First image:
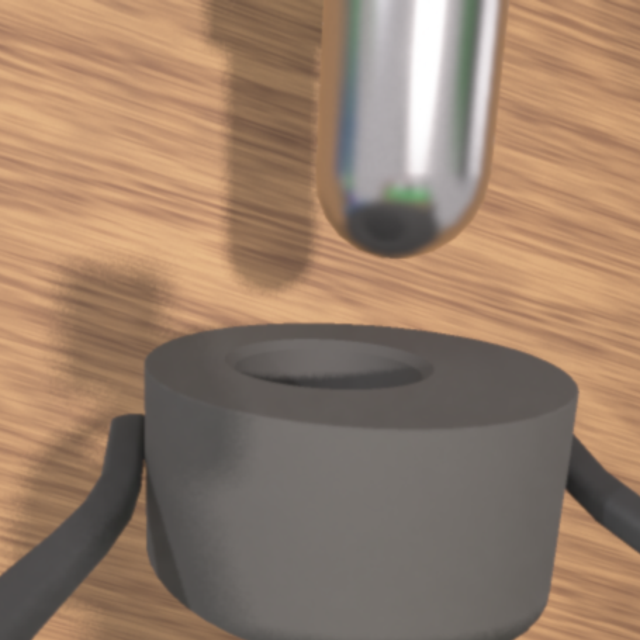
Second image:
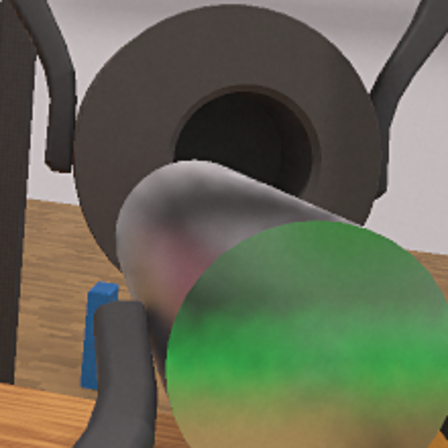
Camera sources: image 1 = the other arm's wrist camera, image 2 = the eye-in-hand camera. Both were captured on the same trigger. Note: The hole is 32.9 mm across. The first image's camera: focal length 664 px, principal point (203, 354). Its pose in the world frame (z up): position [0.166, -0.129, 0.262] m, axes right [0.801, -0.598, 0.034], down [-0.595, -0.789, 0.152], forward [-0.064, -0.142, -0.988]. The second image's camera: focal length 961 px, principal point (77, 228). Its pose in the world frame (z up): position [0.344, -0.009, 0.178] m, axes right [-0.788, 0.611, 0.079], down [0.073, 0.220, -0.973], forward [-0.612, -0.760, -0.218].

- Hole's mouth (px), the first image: (326, 360)
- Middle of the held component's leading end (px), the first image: (394, 257)
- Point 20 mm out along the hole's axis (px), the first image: (332, 246)
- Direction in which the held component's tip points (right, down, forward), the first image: [-0.01, 0.97, 0.23]
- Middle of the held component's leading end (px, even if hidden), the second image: (183, 227)
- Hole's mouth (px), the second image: (244, 162)
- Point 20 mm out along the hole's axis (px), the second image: (262, 169)
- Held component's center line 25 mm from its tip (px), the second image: (199, 245)
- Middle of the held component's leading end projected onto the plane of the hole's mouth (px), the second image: (173, 217)
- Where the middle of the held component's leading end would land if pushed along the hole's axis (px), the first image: (387, 343)
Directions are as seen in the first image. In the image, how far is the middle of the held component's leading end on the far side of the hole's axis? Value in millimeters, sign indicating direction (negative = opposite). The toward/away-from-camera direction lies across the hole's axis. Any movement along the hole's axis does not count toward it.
+17.8
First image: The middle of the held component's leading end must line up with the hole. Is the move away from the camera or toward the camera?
Toward
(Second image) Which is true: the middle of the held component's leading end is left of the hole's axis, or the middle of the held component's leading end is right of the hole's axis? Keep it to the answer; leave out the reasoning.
Left
